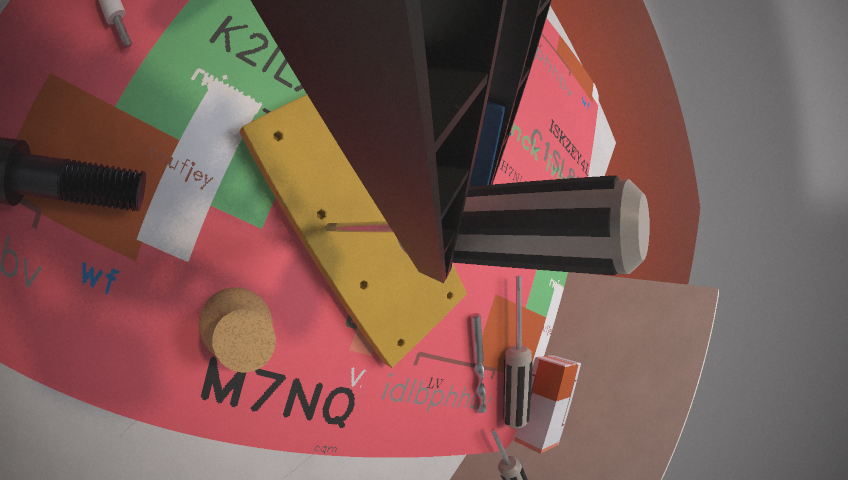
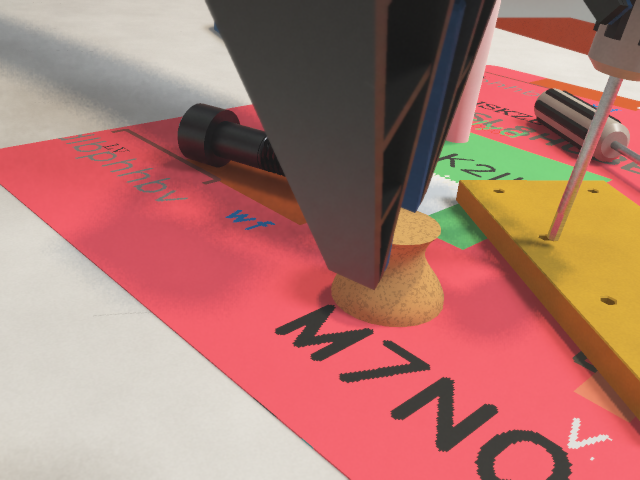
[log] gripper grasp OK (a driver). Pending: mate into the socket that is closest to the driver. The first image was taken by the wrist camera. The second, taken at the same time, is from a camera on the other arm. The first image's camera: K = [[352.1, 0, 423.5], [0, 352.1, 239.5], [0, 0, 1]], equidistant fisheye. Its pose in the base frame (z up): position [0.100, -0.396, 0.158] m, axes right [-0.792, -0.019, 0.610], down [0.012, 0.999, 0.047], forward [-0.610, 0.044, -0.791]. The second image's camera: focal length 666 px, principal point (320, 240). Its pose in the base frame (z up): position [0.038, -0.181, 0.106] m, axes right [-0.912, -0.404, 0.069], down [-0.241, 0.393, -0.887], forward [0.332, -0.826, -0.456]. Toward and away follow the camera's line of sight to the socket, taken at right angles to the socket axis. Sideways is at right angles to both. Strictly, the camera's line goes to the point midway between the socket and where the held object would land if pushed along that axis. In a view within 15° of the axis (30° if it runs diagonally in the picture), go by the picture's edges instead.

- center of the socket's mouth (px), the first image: (321, 214)
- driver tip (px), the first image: (328, 227)
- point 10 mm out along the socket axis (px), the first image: (329, 214)
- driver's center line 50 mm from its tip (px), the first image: (401, 226)
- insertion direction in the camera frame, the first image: [-0.61, -0.05, 0.79]
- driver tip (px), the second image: (552, 239)
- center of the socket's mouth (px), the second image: (544, 237)
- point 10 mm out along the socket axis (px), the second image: (551, 210)
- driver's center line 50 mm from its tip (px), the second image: (610, 92)
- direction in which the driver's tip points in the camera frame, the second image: [-0.18, 0.86, 0.47]
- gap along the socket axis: 2.4 mm
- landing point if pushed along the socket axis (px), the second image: (550, 245)
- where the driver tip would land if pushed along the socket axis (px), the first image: (326, 227)
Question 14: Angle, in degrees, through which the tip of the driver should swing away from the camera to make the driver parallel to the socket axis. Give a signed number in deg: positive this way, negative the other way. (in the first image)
+6.4
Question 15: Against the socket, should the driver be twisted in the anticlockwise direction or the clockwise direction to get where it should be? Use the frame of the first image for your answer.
clockwise
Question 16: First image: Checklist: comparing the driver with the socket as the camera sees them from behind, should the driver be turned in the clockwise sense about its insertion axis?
Yes
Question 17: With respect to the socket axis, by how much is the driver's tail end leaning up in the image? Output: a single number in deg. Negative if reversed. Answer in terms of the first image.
+1.2
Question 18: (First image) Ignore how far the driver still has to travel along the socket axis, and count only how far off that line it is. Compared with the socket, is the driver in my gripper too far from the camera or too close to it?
It's too far from the camera.
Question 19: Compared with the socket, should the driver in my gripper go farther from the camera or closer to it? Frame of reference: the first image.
It should go closer to the camera.
